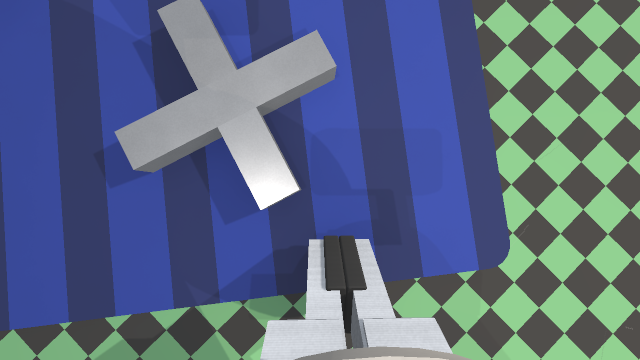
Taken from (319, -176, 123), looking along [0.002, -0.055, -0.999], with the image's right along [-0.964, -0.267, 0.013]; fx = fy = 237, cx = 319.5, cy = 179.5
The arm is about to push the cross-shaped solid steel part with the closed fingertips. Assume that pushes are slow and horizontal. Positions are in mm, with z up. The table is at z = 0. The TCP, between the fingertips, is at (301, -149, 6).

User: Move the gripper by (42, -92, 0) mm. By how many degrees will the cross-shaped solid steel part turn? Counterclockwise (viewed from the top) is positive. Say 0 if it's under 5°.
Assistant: 24
